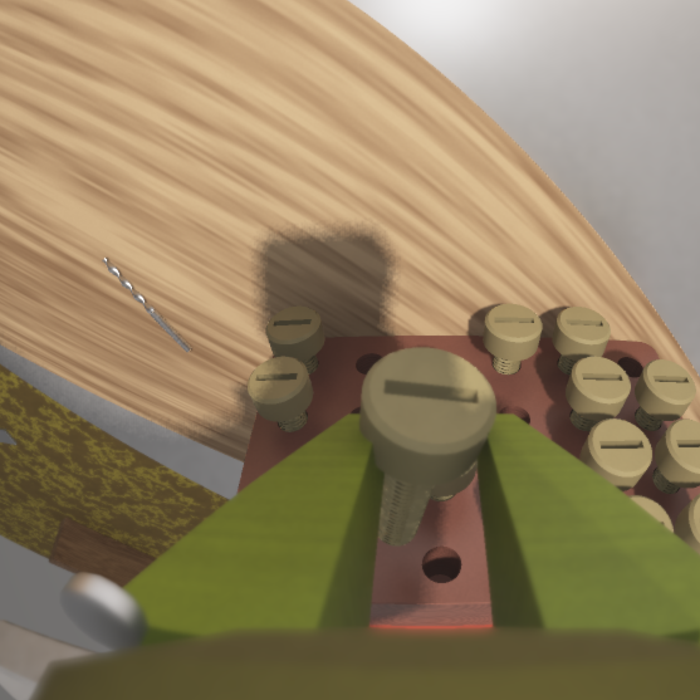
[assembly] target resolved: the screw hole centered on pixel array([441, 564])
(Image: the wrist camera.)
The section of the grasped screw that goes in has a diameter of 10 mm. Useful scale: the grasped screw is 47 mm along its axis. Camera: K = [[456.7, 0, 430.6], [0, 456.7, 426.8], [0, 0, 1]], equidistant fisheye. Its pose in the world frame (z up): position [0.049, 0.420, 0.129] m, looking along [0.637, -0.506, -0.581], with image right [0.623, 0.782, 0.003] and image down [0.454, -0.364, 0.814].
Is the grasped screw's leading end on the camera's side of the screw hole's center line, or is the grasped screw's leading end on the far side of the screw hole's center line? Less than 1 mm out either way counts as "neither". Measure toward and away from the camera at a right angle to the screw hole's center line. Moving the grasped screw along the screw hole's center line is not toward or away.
far side
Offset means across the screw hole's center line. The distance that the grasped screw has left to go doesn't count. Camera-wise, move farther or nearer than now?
Nearer
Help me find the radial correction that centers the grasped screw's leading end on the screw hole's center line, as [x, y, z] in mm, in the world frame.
[6.7, 8.4, 1.3]
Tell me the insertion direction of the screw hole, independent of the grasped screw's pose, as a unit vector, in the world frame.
[0.78, -0.62, 0.00]
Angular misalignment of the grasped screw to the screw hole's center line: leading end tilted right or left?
left
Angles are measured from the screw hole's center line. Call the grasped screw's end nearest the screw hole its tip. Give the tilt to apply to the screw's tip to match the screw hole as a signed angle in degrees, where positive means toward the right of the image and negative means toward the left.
+10°
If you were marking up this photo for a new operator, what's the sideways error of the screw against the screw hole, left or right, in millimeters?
Left, 10.7 mm
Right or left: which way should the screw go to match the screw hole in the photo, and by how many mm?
Right, 10.7 mm
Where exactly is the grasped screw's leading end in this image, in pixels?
[395, 526]
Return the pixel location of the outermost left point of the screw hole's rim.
[421, 565]
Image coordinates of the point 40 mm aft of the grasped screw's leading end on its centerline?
[423, 422]
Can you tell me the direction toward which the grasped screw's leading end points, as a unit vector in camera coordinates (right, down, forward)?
[-0.17, 0.57, 0.80]
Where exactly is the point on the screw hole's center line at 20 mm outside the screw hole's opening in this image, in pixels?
[443, 537]
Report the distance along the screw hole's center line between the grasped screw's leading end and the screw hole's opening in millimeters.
23.1 mm
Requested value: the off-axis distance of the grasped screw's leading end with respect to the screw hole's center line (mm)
10.8 mm
